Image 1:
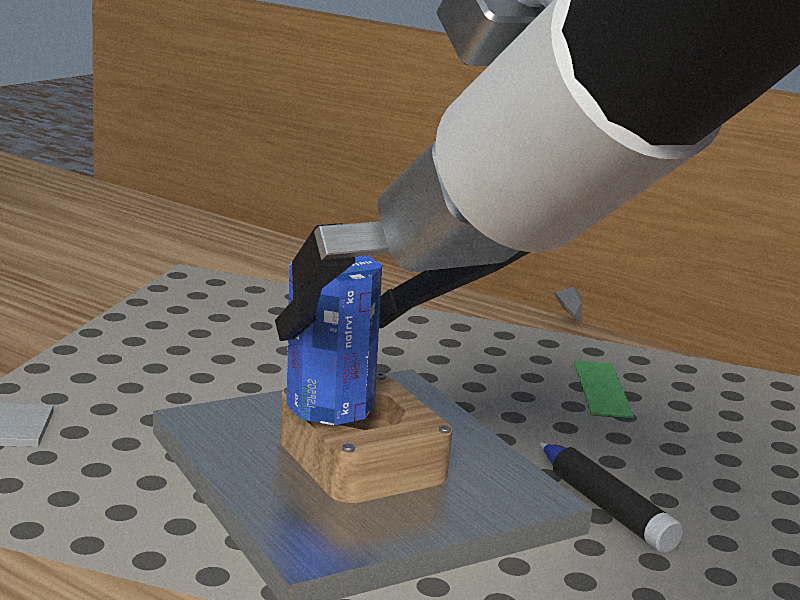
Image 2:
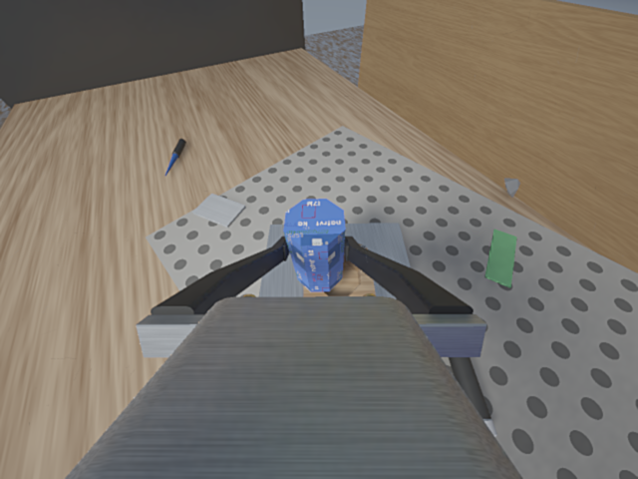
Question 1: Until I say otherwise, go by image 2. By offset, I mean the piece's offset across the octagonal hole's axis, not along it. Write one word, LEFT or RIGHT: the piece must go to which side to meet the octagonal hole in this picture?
RIGHT

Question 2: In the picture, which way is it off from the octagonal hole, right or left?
left

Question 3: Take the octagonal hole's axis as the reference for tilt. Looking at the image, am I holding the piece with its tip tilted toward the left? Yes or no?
No

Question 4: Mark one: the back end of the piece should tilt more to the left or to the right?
right
